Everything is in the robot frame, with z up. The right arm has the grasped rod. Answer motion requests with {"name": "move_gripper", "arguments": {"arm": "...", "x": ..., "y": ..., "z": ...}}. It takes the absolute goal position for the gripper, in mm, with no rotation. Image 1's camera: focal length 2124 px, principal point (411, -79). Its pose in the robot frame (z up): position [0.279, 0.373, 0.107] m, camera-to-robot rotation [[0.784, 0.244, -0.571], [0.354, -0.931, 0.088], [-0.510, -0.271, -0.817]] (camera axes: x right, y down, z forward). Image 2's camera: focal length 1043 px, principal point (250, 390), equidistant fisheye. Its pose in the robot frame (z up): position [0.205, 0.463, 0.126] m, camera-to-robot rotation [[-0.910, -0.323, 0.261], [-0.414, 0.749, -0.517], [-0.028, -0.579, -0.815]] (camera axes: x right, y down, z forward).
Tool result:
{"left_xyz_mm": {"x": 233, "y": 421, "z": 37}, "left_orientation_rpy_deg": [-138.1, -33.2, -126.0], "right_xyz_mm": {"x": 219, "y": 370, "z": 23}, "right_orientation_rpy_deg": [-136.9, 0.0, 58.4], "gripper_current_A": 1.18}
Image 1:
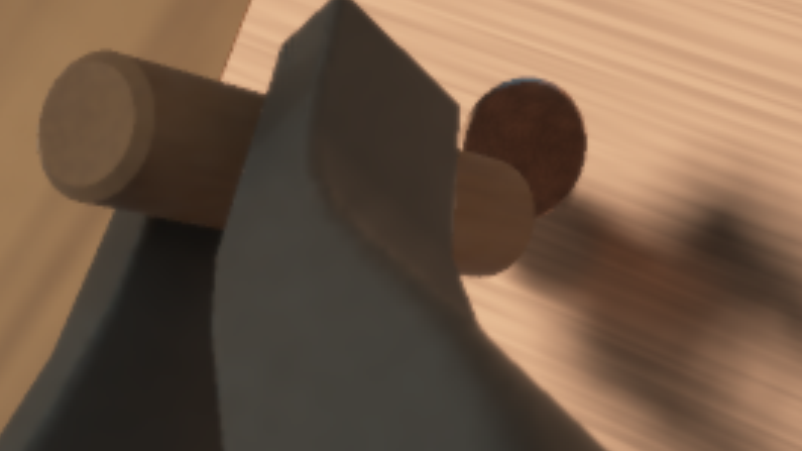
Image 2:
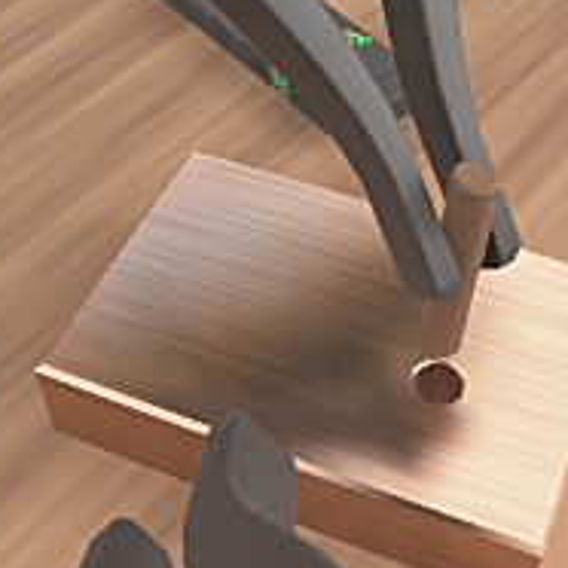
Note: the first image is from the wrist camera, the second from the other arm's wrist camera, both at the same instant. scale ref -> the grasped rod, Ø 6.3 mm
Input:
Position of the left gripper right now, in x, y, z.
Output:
{"x": 233, "y": 421, "z": 37}
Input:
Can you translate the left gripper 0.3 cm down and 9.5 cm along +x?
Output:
{"name": "move_gripper", "arguments": {"arm": "left", "x": 328, "y": 421, "z": 34}}
